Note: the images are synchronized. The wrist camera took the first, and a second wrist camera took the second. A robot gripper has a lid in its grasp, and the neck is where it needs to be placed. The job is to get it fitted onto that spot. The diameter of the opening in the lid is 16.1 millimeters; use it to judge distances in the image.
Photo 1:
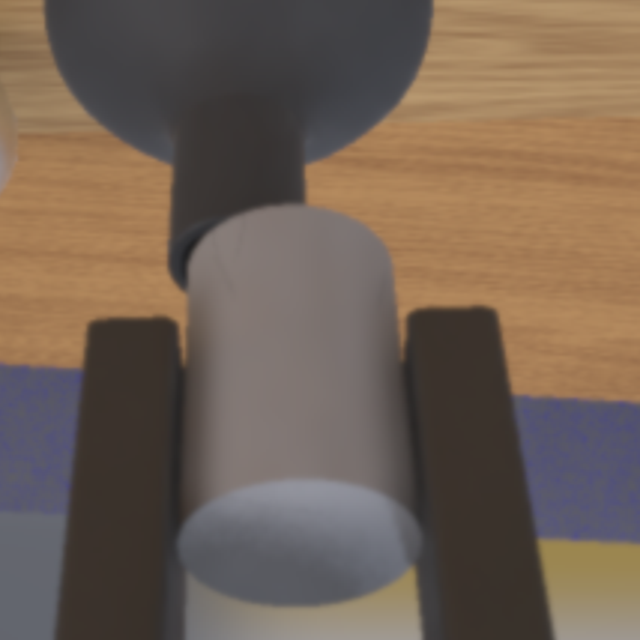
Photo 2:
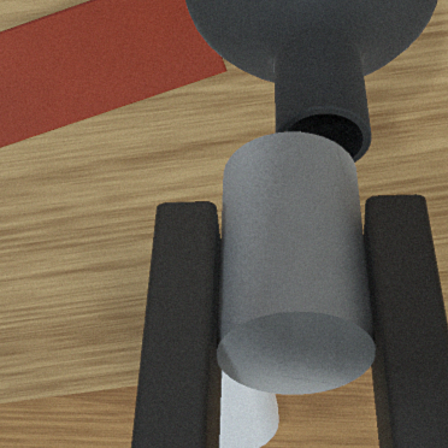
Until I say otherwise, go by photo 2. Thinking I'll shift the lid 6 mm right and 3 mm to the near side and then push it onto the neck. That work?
Yes. It's already straight, so go ahead.
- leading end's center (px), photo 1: [290, 274]
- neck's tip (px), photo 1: [238, 265]
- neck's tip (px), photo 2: [323, 141]
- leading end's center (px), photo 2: [289, 176]
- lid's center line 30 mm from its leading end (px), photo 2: [295, 350]
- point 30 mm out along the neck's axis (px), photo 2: [335, 307]
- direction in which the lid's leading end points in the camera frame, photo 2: [-0.02, -0.69, 0.72]
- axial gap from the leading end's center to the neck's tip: 4 mm
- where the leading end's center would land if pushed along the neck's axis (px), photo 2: [289, 156]
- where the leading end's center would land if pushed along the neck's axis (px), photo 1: [289, 243]
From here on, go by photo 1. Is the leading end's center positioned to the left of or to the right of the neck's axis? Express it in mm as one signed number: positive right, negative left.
5
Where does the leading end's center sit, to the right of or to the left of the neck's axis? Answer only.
right
